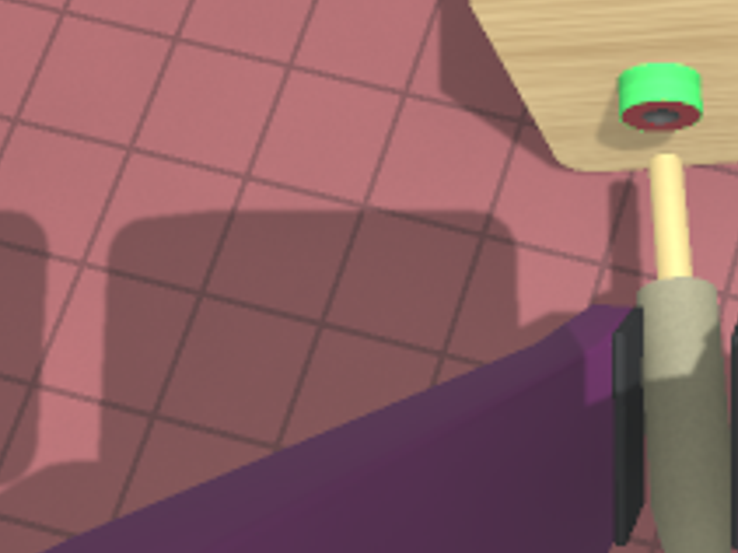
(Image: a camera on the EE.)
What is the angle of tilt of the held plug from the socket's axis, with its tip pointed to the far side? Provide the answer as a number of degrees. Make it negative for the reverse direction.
10
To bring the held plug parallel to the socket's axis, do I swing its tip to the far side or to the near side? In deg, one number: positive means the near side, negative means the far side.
10
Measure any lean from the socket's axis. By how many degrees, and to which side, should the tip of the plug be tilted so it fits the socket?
2° to the right
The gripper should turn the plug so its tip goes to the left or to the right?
So the tip goes to the right.
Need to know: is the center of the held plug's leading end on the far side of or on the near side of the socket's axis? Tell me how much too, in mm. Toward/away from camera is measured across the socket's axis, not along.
far side, 3.0 mm
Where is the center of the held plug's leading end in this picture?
x=664, y=158
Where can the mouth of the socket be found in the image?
x=661, y=116
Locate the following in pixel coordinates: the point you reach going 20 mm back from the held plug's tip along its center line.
x=677, y=310
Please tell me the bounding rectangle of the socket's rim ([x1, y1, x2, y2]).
[641, 108, 680, 123]
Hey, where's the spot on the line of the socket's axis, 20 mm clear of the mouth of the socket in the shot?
x=669, y=279
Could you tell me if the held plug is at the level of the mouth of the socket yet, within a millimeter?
no
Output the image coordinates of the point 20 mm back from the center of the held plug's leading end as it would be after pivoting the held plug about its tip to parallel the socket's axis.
x=672, y=320
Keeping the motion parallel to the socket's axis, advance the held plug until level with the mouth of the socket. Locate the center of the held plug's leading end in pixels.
x=663, y=126
